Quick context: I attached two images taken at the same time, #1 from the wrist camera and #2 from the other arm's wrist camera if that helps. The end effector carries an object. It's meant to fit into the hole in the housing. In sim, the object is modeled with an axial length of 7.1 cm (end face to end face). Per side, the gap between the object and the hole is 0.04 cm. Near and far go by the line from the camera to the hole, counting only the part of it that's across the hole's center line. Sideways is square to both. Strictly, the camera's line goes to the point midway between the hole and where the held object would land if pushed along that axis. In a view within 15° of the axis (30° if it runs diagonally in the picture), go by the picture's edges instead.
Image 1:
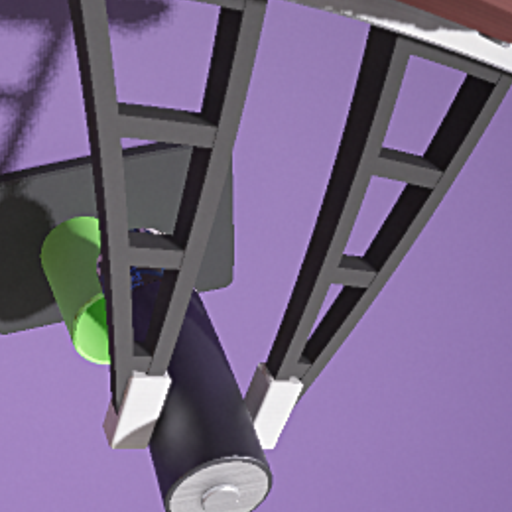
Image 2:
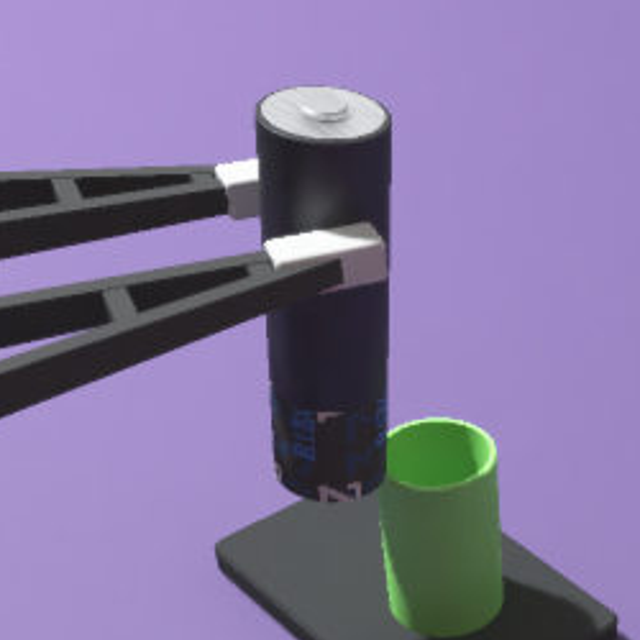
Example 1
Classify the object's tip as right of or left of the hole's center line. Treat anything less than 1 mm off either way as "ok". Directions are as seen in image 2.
Left
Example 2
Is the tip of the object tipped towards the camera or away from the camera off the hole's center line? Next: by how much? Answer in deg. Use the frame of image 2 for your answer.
Away, 1°
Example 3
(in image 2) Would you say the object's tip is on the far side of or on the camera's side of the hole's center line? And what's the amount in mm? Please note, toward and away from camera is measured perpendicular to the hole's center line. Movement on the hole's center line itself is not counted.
Camera's side, 5.4 mm
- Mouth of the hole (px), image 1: (116, 328)
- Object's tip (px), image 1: (137, 263)
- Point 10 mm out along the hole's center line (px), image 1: (127, 351)
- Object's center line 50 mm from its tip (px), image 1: (193, 414)
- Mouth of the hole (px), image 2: (435, 452)
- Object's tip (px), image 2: (331, 469)
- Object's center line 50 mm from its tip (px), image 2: (326, 229)
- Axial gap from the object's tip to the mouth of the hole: 2.0 mm
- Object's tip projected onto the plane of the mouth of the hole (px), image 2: (332, 478)
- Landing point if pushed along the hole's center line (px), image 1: (135, 258)
